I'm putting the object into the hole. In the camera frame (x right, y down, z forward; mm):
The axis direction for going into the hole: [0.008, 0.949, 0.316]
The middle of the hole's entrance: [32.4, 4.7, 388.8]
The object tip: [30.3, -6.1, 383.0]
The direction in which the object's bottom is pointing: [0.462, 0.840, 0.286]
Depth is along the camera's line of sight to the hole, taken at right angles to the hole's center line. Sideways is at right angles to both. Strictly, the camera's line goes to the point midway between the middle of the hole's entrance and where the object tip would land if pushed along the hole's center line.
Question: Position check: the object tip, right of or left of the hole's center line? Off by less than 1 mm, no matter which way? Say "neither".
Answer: Left
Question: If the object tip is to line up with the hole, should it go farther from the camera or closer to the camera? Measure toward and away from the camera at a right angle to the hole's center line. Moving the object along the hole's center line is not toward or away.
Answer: Farther
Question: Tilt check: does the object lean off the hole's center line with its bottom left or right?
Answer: Right
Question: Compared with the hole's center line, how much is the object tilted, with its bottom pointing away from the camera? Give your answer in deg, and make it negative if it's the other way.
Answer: 3
